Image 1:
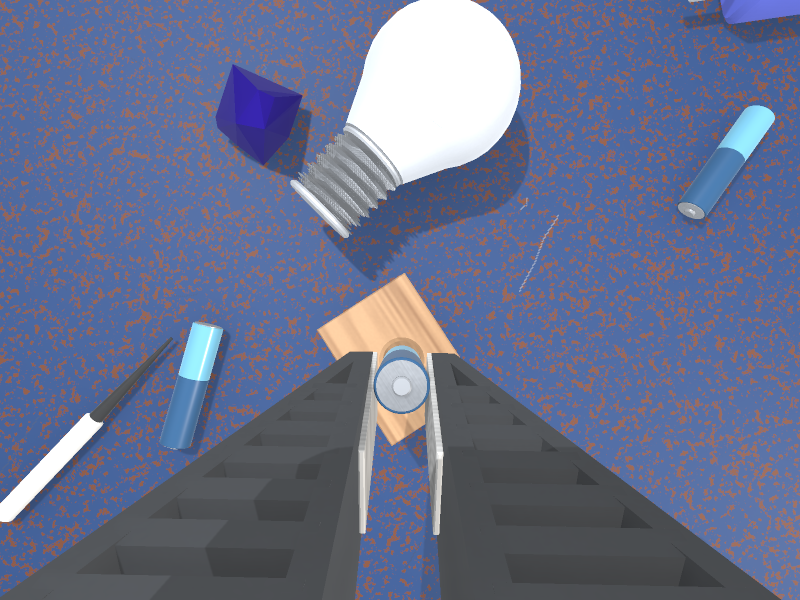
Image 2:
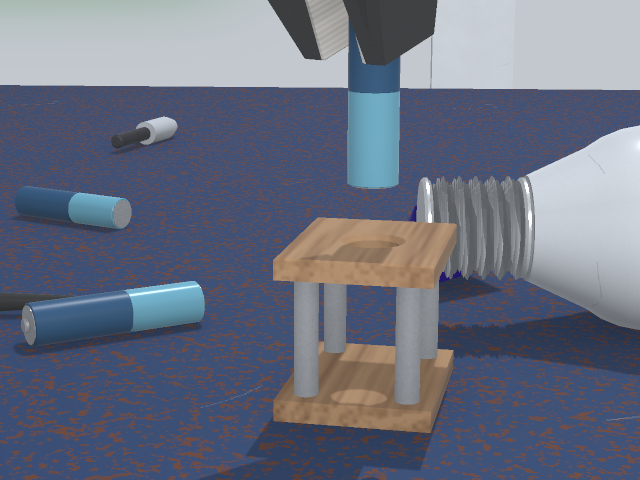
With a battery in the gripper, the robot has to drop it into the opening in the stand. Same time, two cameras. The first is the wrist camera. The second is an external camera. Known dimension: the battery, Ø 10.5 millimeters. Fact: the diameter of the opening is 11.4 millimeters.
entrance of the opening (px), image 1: (401, 360)
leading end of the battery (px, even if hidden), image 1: (401, 364)
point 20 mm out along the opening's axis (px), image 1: (401, 366)
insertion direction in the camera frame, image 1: [0.00, 0.05, 1.00]
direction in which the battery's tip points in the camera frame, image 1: [0.00, 0.04, 1.00]
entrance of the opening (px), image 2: (373, 240)
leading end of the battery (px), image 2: (372, 184)
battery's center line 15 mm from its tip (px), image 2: (373, 111)
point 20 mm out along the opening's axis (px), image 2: (374, 145)
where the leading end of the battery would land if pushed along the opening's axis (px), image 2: (372, 241)
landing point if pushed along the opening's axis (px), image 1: (401, 361)

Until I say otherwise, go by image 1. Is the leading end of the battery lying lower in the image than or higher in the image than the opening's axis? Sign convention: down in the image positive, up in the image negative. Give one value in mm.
0
